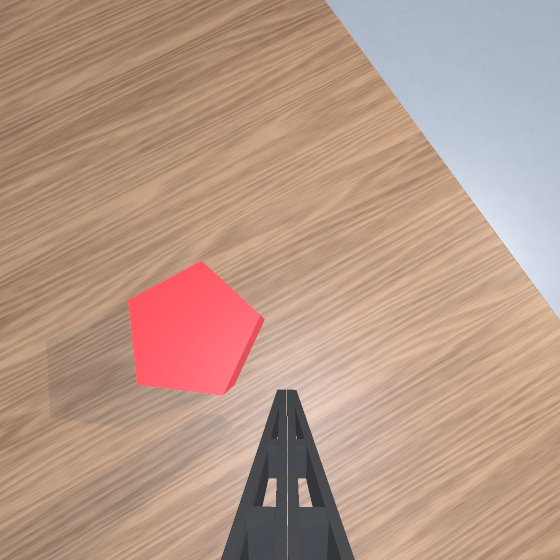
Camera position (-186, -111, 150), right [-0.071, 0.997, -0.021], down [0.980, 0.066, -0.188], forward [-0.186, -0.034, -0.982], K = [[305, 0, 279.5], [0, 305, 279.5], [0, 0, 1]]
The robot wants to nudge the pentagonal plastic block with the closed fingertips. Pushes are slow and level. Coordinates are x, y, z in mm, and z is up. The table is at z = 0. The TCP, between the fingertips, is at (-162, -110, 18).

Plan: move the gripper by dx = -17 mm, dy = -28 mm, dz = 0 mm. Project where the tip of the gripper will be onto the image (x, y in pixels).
(222, 350)

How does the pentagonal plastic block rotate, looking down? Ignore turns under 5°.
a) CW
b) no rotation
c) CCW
b

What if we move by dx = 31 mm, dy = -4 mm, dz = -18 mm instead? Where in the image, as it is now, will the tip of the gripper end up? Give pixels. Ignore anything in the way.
(274, 462)

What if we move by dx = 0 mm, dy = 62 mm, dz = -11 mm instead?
(428, 405)

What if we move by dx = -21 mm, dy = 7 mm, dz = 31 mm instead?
(312, 350)
